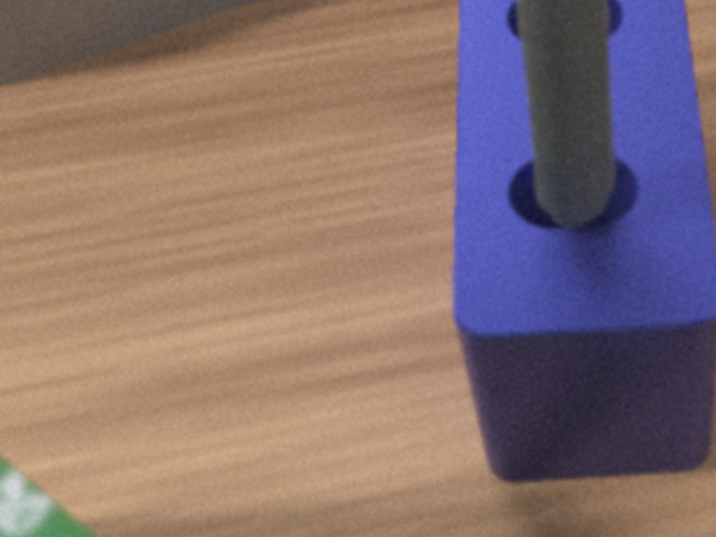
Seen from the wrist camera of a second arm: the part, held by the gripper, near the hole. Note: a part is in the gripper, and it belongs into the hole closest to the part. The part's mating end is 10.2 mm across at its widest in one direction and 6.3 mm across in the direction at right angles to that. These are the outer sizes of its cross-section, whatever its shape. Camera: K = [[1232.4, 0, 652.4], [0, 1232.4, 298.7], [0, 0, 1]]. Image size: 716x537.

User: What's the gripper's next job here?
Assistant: Tilt the part's tail end 10 degrees toward the viewer, pivoting on its bottom. Turn it 37 degrees clockwise, as seen from its tail end. Shift the part 4.3 mm away from the viewer. Then slide it straight in.

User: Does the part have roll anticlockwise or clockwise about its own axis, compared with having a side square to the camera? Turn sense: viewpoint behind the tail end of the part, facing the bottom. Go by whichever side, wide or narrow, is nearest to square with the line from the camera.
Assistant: anticlockwise
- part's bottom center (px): (578, 213)
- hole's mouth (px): (573, 189)
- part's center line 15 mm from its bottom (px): (571, 114)
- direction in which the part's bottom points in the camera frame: [0.01, 0.70, 0.71]
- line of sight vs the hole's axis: 40 degrees
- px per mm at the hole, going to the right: 8.0

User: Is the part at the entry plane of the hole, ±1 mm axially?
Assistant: yes
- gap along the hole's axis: 0.5 mm
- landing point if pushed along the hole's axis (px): (578, 216)
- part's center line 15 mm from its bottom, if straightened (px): (572, 128)
